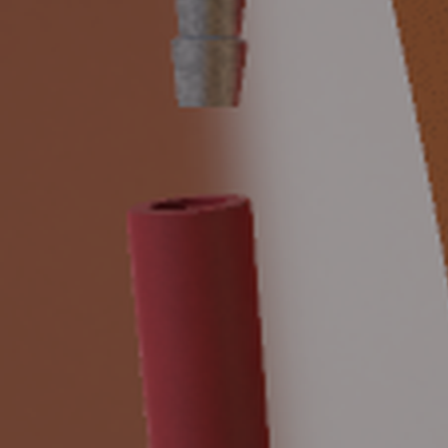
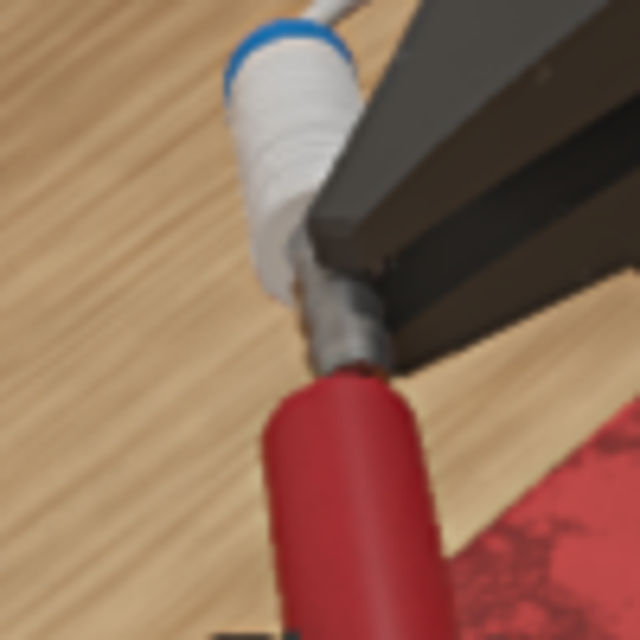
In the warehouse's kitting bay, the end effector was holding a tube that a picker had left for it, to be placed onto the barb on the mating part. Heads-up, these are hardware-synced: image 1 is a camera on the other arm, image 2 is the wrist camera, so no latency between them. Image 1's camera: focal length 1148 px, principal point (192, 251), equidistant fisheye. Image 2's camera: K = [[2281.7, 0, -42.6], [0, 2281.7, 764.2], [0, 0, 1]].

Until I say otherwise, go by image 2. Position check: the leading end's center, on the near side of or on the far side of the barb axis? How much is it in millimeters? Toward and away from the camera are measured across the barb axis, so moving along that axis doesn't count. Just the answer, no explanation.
near side, 1.6 mm

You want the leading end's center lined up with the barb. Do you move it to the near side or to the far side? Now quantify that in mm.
far side, 1.6 mm

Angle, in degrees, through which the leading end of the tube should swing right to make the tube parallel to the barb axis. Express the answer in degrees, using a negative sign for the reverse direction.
-1.3

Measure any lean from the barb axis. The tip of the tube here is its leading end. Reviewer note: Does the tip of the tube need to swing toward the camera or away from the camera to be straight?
The tip needs to swing 6.3° away from the camera.

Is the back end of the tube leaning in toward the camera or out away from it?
away

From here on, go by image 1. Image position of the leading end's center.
(188, 203)

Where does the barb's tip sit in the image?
(208, 106)

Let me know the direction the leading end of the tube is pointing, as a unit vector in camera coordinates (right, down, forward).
[-0.08, -0.98, -0.17]

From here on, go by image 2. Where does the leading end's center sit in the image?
(339, 439)

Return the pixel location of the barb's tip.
(356, 391)

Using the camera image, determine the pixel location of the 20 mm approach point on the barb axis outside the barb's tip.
(383, 514)

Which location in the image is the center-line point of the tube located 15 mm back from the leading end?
(357, 554)

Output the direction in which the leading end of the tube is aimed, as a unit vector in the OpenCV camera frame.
[0.02, -0.69, 0.72]

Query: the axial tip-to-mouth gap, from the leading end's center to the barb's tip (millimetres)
10.0 mm

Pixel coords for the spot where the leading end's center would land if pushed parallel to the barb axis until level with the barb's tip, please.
(327, 380)

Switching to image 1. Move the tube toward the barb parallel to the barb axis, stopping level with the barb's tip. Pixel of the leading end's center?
(190, 106)

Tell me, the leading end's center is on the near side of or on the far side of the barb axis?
far side

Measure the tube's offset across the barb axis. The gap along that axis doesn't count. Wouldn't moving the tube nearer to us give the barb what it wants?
Yes
